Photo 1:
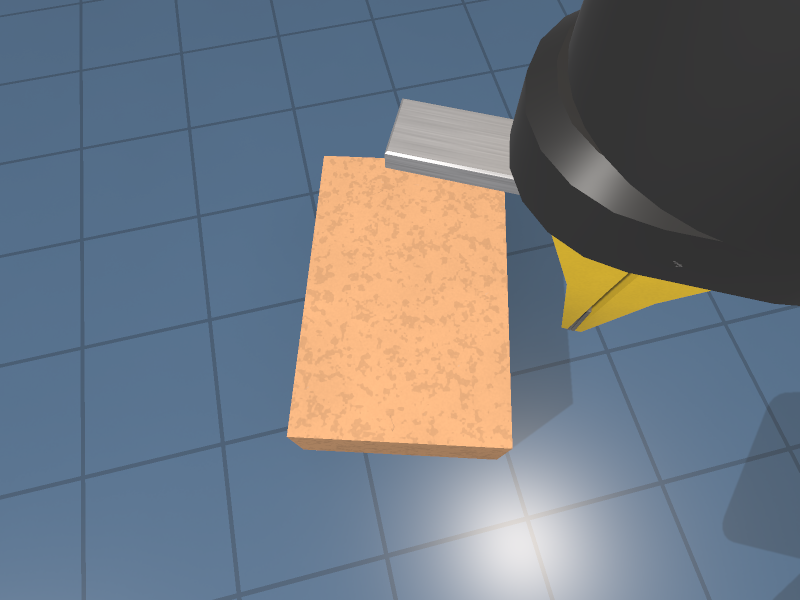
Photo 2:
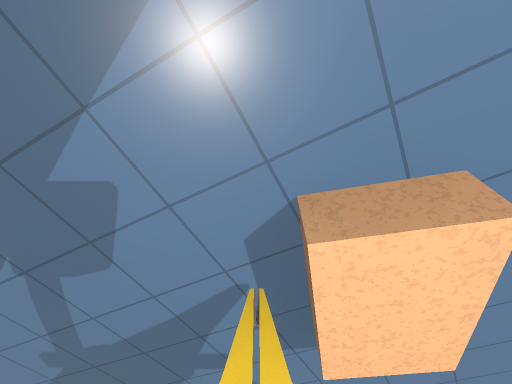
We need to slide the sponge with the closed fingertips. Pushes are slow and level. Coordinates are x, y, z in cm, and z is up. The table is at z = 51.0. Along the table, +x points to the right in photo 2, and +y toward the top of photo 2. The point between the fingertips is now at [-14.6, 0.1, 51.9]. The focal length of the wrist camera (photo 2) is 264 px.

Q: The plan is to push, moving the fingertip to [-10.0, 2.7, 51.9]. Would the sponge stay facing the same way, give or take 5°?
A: No

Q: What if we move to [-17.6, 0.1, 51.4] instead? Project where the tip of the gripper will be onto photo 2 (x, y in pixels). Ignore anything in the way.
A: [200, 281]

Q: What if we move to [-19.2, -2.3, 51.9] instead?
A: [175, 317]
